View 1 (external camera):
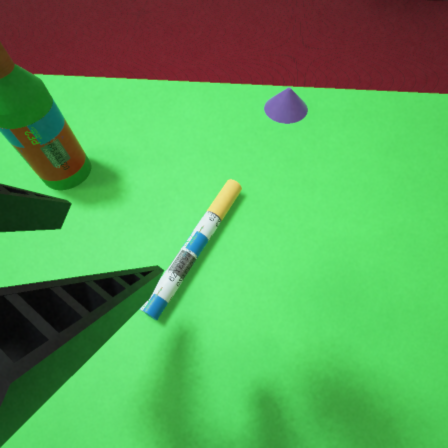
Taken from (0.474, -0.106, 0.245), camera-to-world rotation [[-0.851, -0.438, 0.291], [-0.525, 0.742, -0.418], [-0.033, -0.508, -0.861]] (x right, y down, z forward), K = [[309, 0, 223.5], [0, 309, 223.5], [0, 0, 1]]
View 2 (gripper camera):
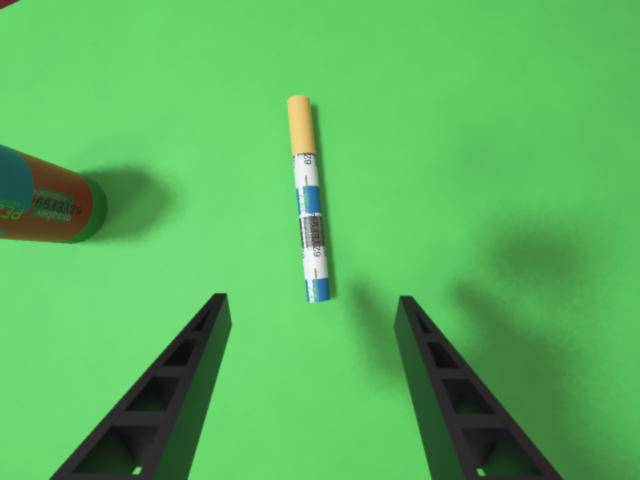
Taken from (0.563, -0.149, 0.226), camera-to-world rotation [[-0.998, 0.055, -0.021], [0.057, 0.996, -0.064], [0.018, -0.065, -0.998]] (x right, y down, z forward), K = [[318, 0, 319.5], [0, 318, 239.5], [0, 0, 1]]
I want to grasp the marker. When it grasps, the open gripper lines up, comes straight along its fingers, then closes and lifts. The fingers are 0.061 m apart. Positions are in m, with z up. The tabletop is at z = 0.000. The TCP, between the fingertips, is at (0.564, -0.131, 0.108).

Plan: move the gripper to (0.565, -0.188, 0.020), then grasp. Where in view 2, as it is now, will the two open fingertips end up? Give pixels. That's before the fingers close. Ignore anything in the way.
(261, 200) and (354, 202)

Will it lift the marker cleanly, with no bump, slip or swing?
No
